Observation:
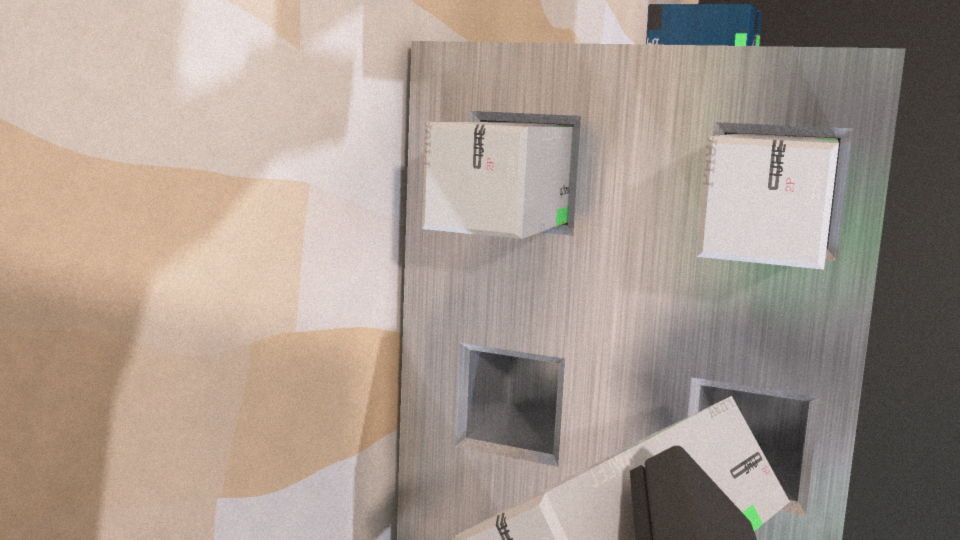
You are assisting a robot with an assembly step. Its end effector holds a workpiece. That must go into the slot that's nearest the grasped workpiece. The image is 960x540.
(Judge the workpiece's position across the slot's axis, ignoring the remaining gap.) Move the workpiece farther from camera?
Yes
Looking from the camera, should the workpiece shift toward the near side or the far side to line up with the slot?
Far side
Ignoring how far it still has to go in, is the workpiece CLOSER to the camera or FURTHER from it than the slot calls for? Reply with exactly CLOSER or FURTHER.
CLOSER
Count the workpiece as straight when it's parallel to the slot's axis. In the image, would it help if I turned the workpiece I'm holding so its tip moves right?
No
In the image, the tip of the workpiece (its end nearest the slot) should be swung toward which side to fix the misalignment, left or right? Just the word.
left
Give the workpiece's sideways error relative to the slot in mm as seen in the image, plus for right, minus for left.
-3.9 mm
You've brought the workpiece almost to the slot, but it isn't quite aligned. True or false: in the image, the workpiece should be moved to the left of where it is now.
False
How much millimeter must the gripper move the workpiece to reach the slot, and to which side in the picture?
3.9 mm to the right
